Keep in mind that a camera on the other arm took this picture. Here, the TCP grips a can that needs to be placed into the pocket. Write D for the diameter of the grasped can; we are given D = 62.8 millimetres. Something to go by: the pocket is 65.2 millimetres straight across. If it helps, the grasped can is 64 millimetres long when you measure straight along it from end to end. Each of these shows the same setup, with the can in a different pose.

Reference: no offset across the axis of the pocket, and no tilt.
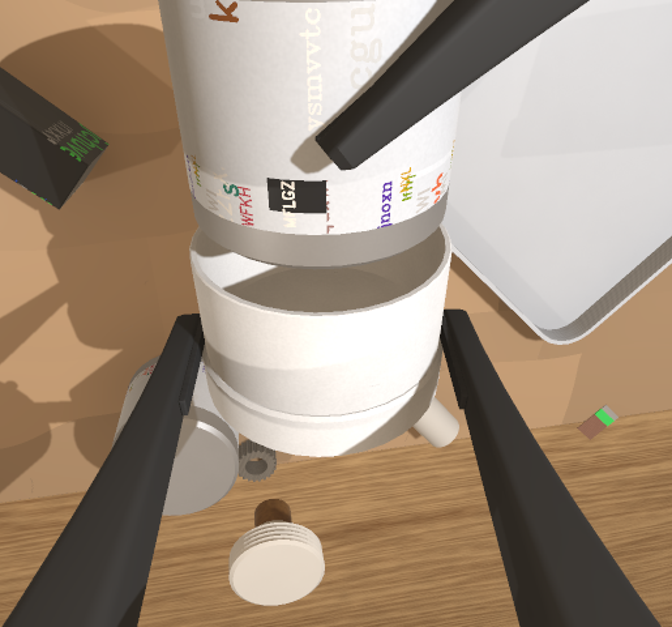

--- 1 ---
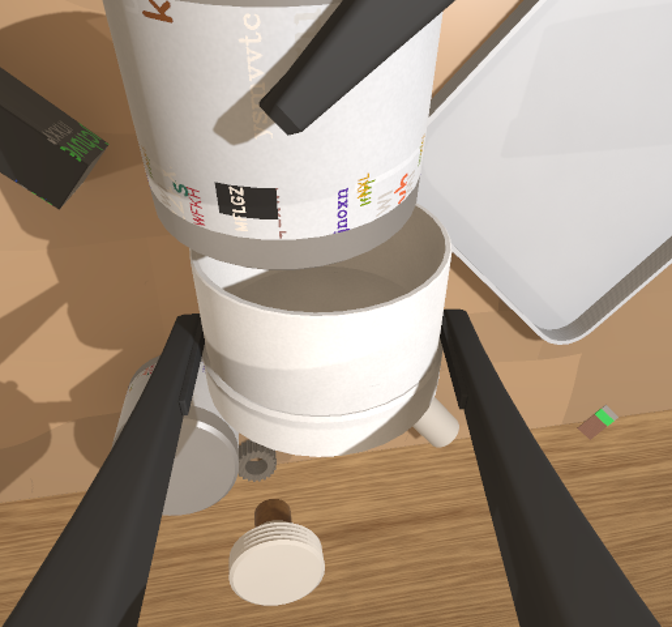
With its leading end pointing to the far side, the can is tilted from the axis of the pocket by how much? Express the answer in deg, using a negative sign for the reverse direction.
7.9
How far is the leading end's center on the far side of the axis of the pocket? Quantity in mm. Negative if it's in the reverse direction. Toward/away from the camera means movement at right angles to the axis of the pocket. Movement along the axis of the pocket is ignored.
-3.0
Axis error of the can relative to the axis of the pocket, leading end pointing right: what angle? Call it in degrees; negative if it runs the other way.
-0.4
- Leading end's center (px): [287, 190]
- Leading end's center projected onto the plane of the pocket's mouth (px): [290, 243]

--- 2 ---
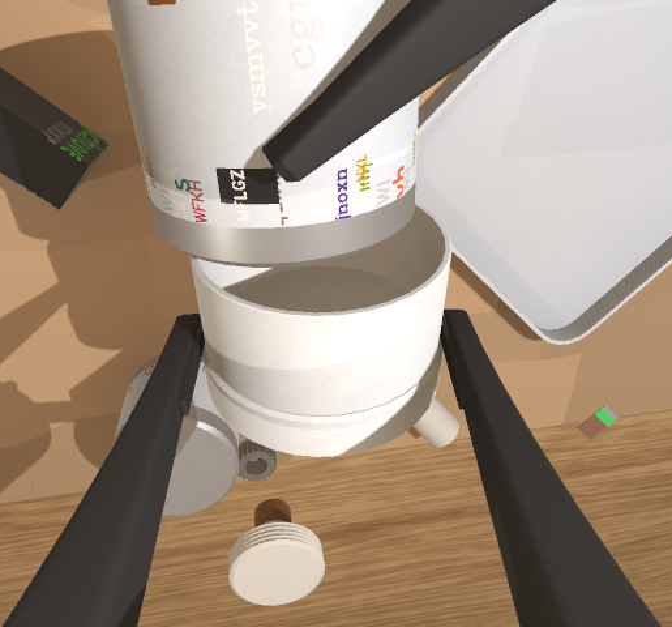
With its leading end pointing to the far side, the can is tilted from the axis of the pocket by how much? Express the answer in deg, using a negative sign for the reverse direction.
-6.5
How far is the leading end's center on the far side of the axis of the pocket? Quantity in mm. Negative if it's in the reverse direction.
-4.1
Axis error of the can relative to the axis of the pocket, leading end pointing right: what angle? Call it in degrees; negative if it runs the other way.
1.7
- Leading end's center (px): [286, 214]
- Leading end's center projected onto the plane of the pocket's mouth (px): [288, 246]

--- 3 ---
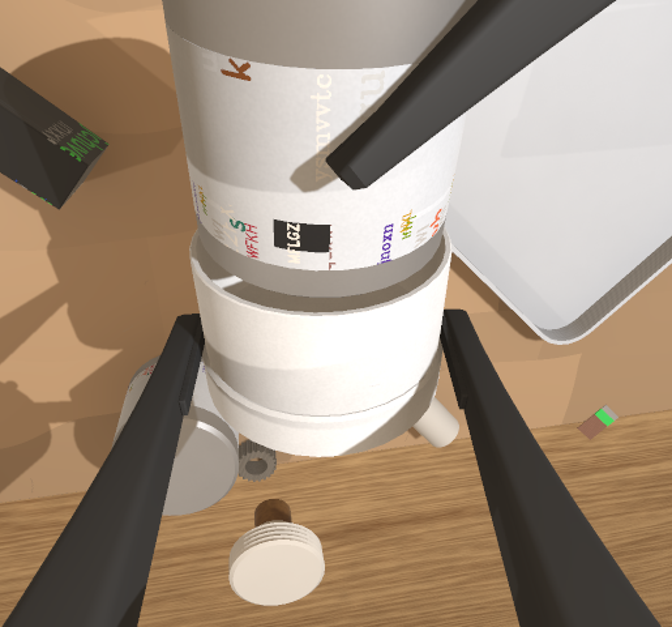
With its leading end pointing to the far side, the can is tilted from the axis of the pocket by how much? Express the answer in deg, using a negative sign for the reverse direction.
6.0
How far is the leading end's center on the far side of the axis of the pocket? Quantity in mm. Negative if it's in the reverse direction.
0.8
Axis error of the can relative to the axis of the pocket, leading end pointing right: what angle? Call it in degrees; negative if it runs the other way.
-1.9
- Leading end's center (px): [320, 222]
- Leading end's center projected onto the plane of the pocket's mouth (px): [321, 235]

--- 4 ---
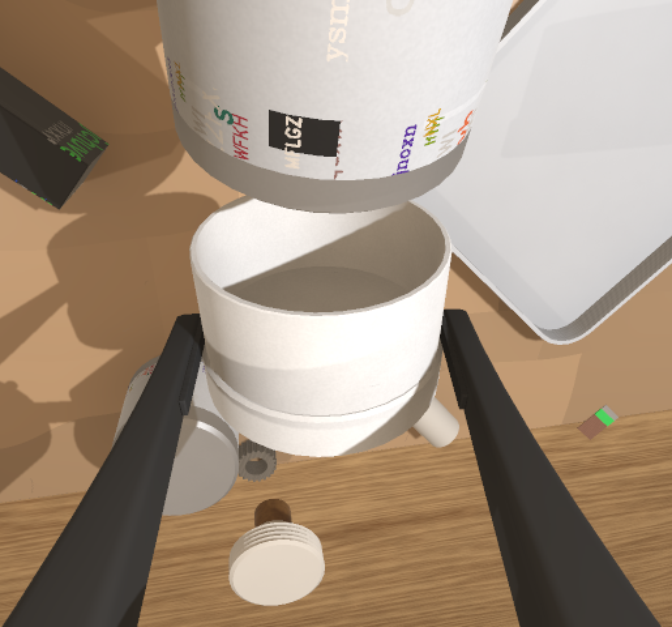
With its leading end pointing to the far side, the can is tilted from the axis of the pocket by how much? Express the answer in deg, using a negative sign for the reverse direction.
14.6
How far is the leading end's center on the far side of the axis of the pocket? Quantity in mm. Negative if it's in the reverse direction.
-7.0
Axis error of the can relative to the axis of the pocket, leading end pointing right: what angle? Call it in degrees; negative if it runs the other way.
-5.1
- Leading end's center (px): [322, 121]
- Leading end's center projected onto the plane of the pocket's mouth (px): [323, 251]

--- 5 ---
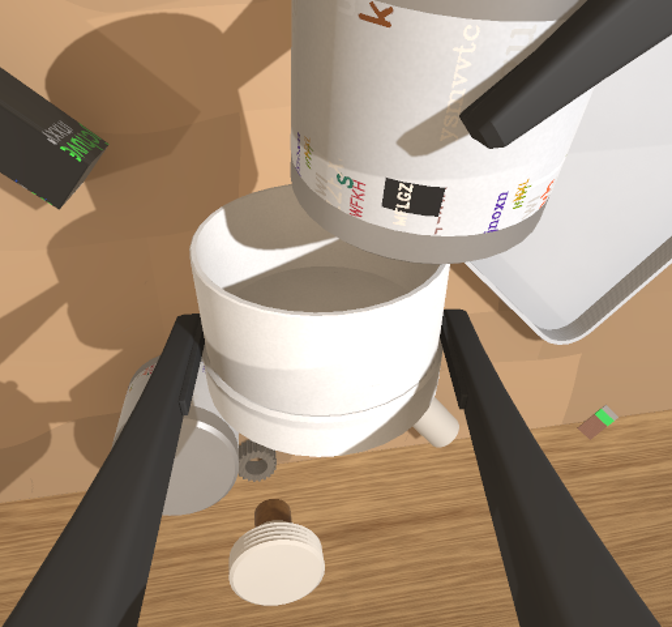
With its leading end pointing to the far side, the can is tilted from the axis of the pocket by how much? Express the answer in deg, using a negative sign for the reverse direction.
9.3
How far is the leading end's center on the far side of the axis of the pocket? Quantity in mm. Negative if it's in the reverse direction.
3.8
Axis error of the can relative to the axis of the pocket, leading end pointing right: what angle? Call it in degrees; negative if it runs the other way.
-4.3
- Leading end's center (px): [414, 185]
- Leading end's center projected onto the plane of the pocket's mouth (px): [410, 232]

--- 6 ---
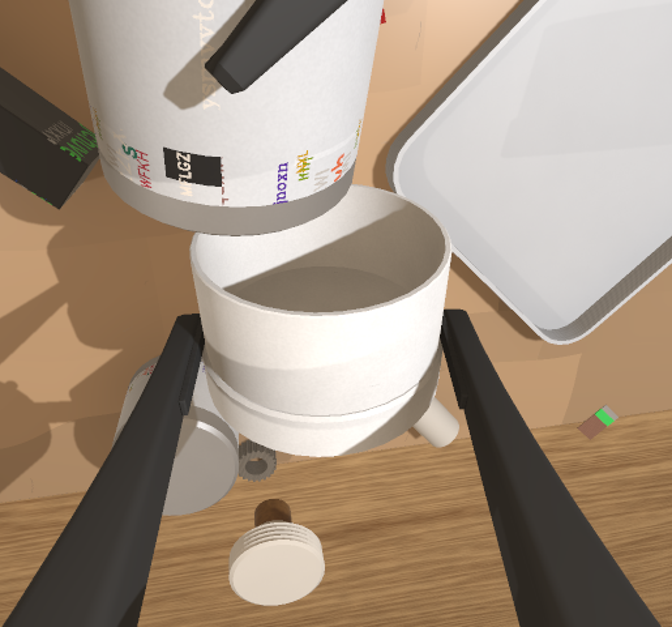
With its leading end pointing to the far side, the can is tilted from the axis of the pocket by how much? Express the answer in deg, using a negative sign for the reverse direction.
10.0
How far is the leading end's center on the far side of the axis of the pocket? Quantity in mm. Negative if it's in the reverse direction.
10.5
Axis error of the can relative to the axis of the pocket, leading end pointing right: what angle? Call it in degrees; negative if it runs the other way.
-6.2
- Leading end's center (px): [232, 162]
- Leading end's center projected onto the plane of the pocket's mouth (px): [239, 222]

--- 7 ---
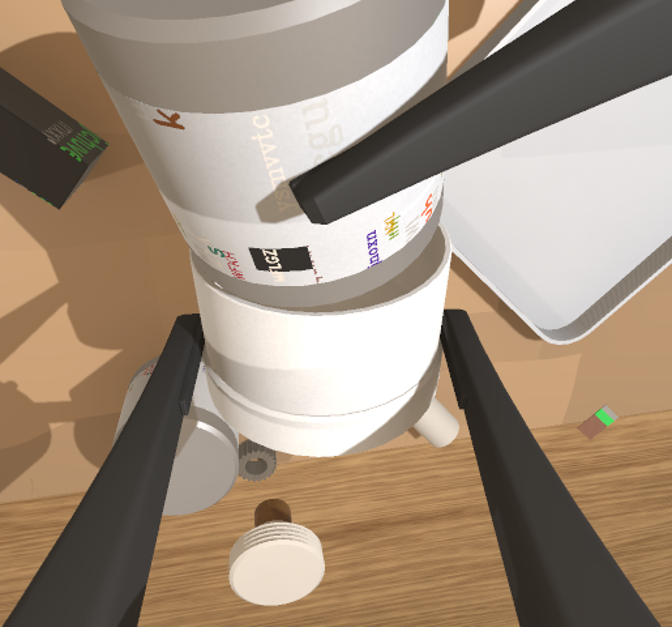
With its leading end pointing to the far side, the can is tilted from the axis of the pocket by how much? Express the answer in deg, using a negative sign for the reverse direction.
17.7
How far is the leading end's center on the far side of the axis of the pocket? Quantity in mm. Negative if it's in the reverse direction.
-4.2
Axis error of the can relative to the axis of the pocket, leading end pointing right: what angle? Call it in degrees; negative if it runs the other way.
8.3
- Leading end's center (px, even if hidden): [313, 207]
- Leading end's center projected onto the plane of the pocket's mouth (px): [314, 245]
